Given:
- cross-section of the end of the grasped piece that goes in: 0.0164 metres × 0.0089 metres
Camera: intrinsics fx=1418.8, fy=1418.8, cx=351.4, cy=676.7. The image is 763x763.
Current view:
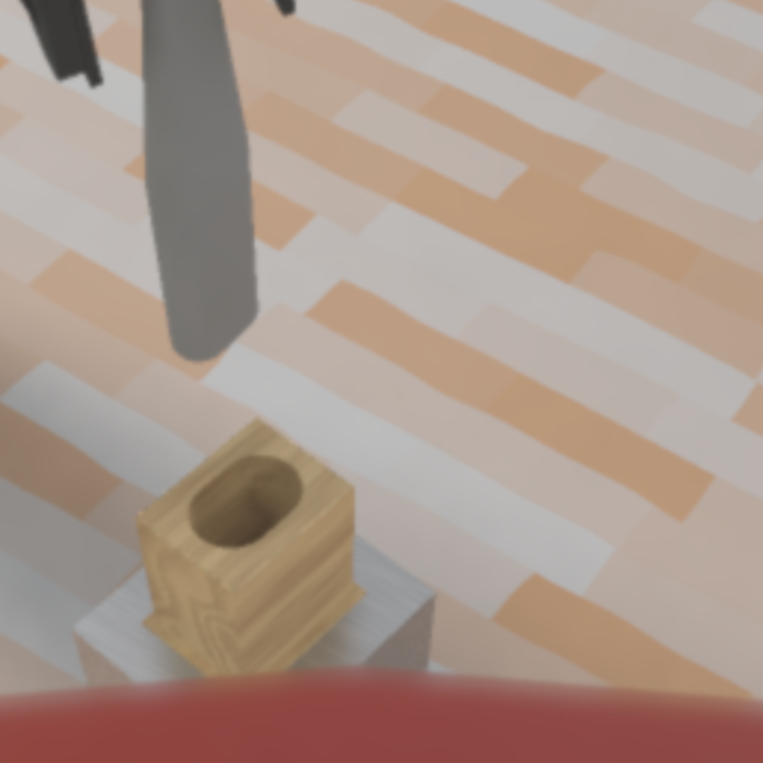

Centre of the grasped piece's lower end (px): (216, 337)
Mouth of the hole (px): (245, 500)
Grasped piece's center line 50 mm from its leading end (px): (192, 116)
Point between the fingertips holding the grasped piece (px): (177, 19)
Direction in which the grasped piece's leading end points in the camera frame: [-0.03, 0.35, 0.94]
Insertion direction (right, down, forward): [-0.01, 0.51, 0.86]
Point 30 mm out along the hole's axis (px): (236, 392)
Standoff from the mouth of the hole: 44.1 mm
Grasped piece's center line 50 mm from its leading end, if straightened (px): (189, 67)
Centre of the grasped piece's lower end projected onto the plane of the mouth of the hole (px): (232, 504)
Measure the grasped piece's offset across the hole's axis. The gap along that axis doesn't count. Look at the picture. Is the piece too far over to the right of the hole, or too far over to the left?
left
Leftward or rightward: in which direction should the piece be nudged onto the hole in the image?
Rightward
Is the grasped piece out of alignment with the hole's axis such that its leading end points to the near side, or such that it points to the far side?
Far side
